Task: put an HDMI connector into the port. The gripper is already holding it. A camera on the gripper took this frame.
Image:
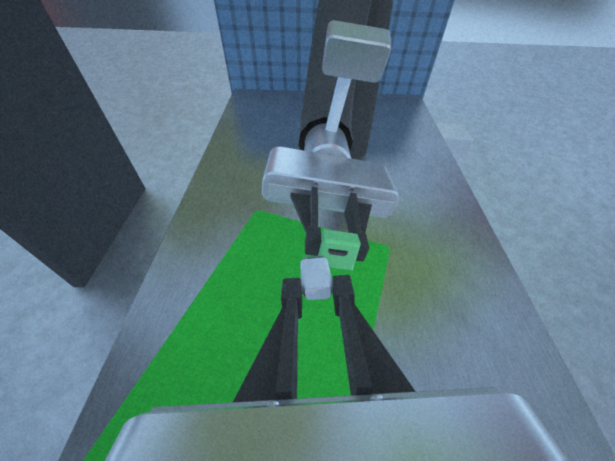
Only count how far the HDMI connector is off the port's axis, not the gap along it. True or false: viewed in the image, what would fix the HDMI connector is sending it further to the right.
True
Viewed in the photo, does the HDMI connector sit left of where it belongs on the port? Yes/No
Yes
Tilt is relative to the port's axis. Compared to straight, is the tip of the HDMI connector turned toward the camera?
No
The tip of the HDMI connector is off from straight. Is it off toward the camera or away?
away
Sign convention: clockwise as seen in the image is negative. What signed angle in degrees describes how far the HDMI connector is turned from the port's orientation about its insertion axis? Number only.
13
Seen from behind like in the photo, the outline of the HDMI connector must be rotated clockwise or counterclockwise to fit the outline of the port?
clockwise
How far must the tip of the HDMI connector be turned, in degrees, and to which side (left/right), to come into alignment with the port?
3 degrees, right
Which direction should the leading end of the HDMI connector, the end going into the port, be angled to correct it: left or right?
right
